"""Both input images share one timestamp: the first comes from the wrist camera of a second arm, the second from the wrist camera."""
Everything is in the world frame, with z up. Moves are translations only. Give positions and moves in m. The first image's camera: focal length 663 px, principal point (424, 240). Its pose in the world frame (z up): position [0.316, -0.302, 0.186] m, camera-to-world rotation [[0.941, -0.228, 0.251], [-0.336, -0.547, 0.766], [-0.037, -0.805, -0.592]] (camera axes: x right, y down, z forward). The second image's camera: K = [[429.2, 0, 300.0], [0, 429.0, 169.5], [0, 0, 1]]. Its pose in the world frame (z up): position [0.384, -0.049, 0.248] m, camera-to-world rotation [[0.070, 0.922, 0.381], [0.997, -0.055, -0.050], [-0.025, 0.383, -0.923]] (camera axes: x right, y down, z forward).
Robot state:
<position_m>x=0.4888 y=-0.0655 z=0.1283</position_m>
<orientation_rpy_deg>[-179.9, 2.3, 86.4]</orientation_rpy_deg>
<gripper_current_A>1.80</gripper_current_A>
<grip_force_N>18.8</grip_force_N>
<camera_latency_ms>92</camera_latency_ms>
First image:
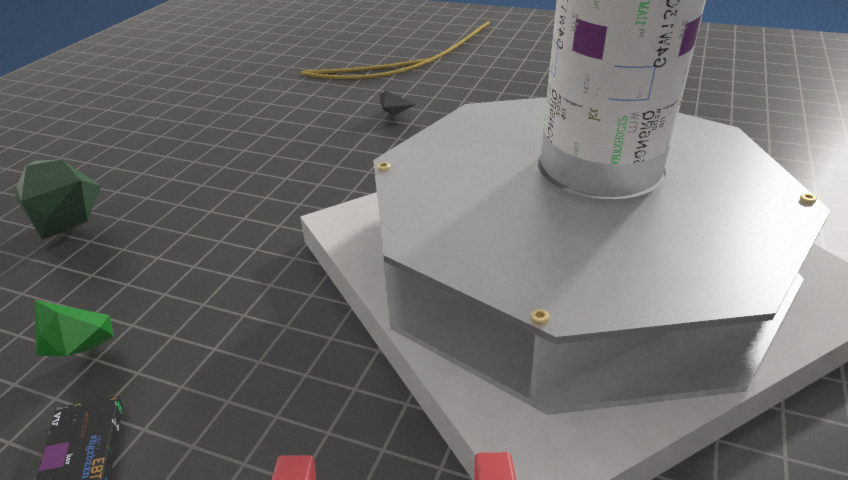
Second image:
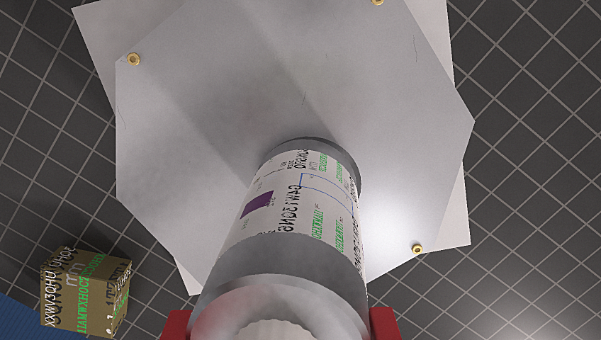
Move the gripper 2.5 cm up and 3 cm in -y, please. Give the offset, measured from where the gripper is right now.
x=0.0000 y=-0.0300 z=0.0250

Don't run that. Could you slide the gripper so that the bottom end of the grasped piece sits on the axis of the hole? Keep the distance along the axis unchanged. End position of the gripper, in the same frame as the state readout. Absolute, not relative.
x=0.4899 y=-0.0639 z=0.1283
